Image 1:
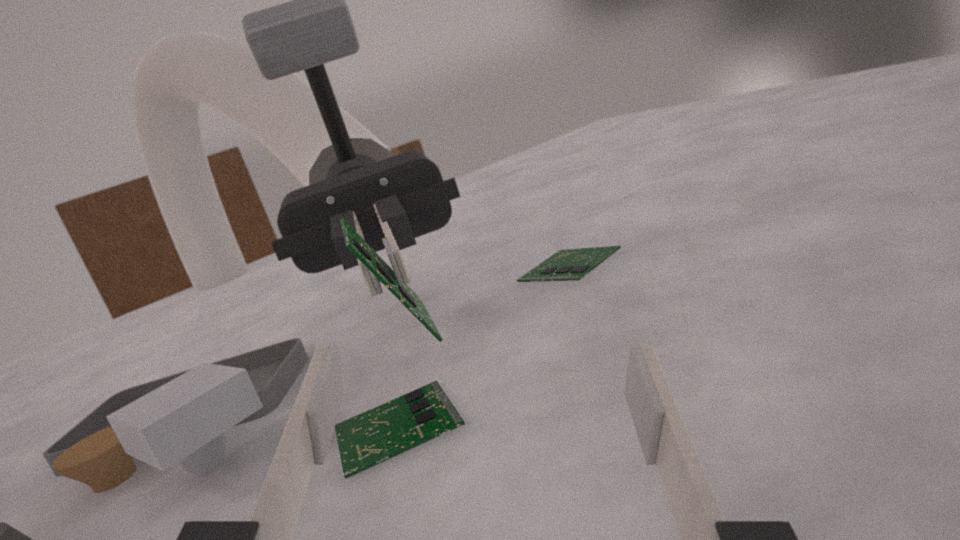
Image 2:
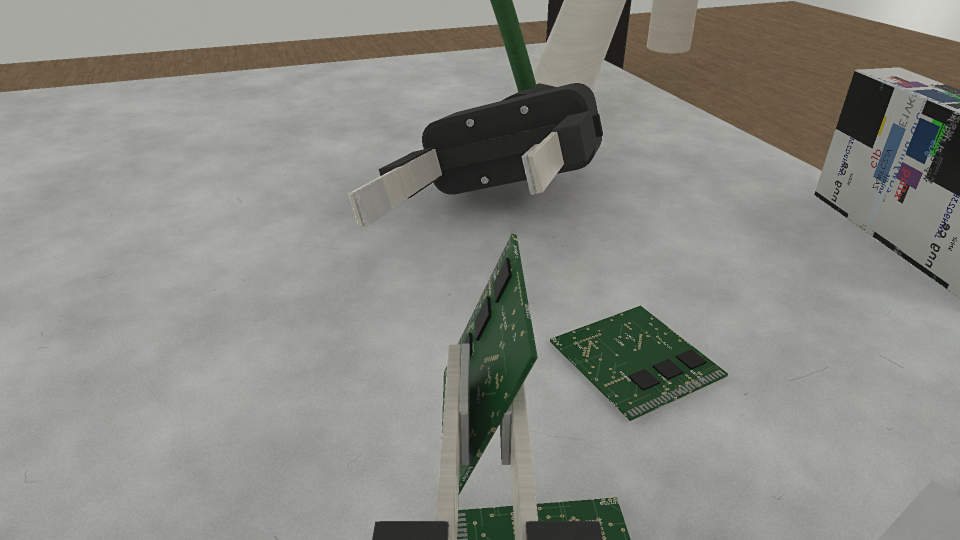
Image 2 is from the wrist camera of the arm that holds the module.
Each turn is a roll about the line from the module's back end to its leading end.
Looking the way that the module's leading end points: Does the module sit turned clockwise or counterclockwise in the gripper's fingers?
clockwise

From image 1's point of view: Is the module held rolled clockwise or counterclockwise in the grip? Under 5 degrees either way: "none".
counterclockwise
